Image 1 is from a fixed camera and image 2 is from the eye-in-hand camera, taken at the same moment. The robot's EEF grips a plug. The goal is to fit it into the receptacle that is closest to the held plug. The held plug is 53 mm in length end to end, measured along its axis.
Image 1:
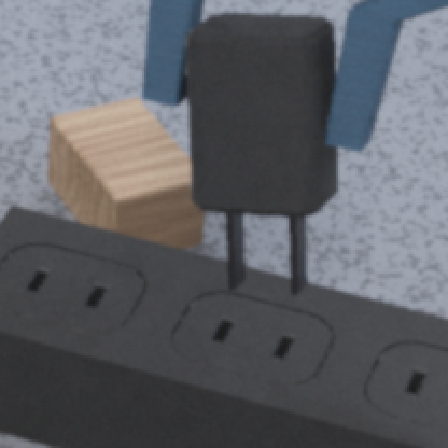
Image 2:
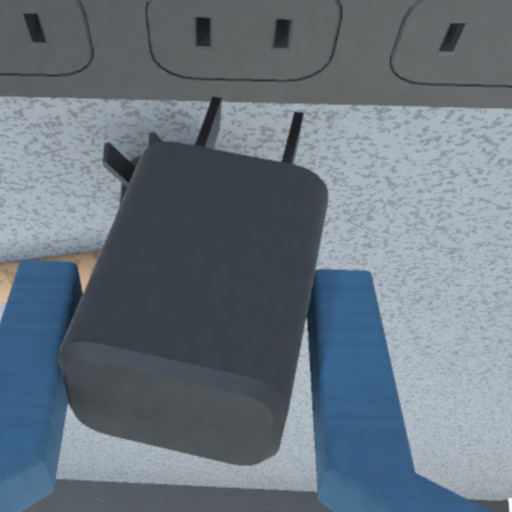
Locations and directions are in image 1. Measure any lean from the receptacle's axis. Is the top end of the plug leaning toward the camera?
No
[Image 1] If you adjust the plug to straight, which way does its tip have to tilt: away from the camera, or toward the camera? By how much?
Away from the camera, 18.7 degrees
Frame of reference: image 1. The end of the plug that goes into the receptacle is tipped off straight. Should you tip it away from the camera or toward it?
away
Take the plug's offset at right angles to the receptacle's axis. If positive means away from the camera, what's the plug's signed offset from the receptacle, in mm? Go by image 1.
-2.3 mm
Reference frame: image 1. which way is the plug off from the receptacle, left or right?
right
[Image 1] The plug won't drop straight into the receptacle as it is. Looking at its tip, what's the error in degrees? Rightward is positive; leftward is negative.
+7.2°
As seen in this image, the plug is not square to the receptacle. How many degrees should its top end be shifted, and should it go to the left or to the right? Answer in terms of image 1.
7.2 degrees, to the right
